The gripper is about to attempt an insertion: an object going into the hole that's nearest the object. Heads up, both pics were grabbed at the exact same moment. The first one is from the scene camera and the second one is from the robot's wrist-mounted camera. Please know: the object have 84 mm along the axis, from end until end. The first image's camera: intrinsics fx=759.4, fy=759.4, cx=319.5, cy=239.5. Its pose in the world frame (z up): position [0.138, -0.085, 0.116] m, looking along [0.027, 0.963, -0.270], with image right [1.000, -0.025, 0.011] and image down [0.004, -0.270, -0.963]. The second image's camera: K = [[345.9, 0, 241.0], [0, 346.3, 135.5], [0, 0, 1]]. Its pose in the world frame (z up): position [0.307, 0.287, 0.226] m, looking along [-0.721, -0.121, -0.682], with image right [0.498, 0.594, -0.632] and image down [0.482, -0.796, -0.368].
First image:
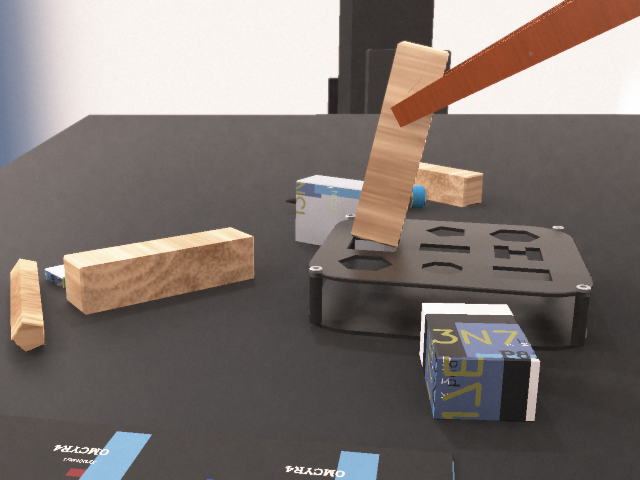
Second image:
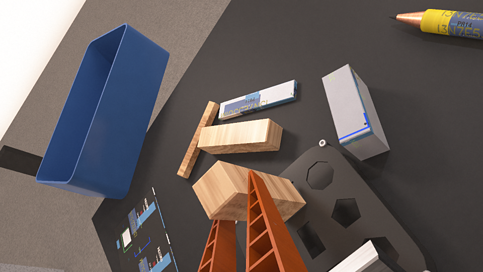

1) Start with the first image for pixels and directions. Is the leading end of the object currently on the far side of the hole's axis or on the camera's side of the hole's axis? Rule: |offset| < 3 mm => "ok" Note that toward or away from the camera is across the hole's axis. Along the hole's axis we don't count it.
ok
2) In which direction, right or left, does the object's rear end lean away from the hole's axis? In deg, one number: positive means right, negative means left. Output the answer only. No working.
12
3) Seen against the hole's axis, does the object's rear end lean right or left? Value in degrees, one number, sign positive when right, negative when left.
12
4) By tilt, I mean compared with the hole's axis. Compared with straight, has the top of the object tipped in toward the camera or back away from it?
It has tipped 2 degrees in toward the camera.
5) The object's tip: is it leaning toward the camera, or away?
away
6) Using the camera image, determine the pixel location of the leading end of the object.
[375, 236]
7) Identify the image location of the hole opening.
[374, 243]
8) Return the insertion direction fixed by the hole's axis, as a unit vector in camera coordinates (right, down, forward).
[-0.01, 0.96, 0.27]
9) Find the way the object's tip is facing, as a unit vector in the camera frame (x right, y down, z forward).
[-0.22, 0.93, 0.31]
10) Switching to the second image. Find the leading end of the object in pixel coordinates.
[287, 200]
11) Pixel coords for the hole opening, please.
[288, 202]
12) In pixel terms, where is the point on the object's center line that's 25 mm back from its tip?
[269, 198]
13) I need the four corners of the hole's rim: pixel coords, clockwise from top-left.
[271, 199], [292, 180], [307, 204], [284, 223]
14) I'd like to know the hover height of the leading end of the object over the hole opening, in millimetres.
3.4 mm
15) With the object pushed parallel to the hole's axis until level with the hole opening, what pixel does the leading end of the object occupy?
[289, 202]
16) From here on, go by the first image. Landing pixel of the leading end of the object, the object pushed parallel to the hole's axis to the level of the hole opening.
[375, 243]
